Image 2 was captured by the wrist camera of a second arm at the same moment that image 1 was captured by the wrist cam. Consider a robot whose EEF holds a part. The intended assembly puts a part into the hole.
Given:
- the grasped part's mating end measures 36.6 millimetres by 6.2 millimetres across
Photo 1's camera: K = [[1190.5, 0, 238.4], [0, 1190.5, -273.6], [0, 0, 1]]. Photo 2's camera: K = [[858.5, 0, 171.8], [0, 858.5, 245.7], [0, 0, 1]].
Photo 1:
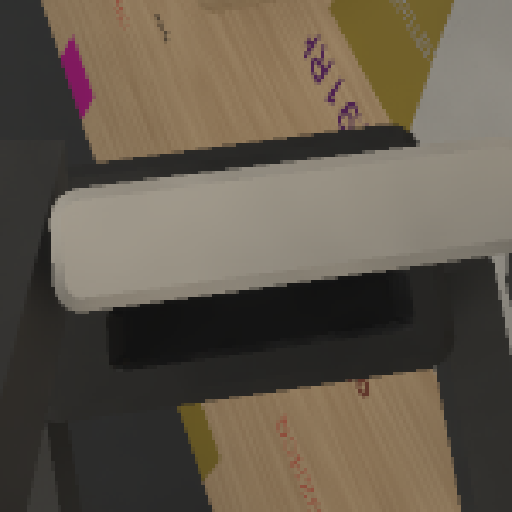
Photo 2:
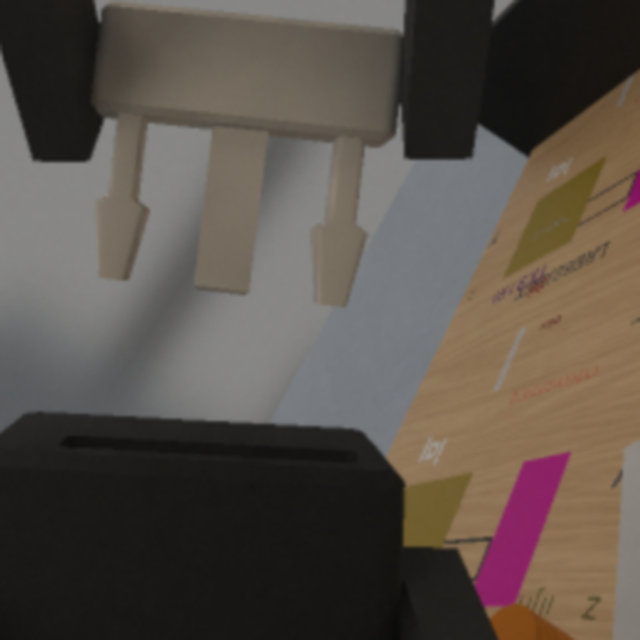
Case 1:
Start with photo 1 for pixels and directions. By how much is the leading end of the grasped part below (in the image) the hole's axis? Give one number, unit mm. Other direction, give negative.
-8.1

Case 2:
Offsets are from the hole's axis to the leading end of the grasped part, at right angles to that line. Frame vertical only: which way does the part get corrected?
Toward the bottom

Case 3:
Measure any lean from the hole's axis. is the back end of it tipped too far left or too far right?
right

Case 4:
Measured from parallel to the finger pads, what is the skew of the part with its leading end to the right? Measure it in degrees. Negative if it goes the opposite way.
-6

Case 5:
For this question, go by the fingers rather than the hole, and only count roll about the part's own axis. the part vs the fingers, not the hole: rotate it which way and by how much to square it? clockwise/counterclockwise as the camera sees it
clockwise, 8°

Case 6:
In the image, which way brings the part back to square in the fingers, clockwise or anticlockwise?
clockwise
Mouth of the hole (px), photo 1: (260, 318)
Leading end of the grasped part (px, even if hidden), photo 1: (259, 240)
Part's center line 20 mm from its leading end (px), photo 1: (278, 230)
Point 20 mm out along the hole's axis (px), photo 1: (263, 322)
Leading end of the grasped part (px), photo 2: (221, 291)
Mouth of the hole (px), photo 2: (209, 448)
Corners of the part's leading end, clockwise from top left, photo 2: (97, 277), (104, 276), (340, 305), (346, 307)
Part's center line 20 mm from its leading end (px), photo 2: (238, 144)
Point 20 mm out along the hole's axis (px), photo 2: (216, 289)
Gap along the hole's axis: 19.4 mm
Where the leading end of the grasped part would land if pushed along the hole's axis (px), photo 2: (215, 435)
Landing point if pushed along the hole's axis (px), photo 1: (257, 245)
